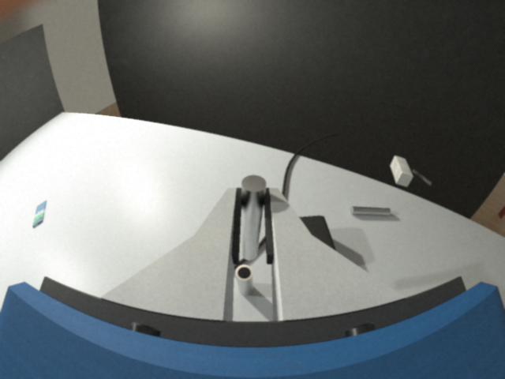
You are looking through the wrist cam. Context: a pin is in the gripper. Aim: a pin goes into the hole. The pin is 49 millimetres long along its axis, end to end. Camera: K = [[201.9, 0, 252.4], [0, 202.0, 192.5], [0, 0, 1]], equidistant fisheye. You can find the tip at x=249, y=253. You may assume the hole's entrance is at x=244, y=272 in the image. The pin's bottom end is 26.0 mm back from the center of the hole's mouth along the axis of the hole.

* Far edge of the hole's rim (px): x=243, y=266
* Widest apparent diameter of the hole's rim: 14 px
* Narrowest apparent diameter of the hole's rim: 12 px
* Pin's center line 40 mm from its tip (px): x=252, y=202
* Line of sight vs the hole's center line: 22.4 degrees
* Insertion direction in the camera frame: [0.00, 0.71, 0.71]
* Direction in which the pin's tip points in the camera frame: [-0.04, 0.70, 0.71]
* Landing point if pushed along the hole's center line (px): x=249, y=271
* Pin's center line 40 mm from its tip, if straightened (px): x=248, y=201

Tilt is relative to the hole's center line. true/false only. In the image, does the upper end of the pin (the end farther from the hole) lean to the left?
false

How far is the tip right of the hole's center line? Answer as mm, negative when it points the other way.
3.6

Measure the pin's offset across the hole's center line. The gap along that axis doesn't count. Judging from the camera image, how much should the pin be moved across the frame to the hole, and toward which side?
3.6 mm toward the left
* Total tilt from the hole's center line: 2.4 degrees
